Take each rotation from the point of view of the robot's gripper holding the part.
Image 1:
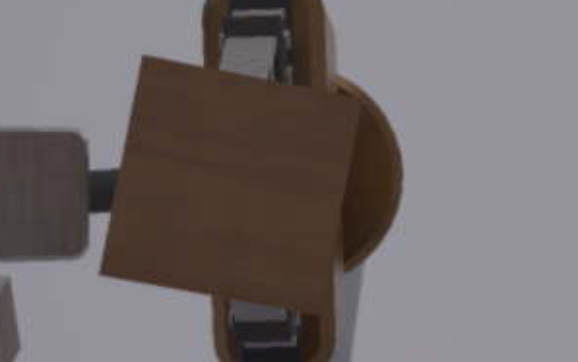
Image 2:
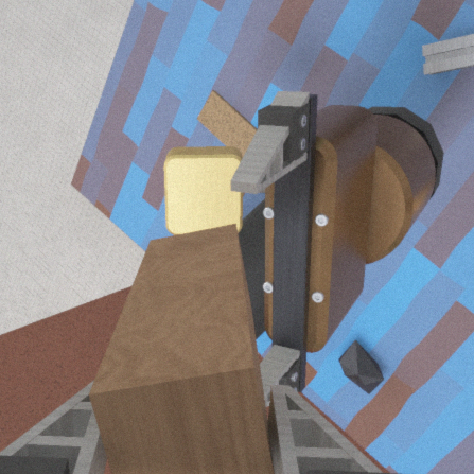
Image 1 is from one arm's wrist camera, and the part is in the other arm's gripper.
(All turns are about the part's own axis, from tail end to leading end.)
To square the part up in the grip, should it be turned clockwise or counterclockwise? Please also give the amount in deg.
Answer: 13.0 deg clockwise

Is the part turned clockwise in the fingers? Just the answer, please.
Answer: no
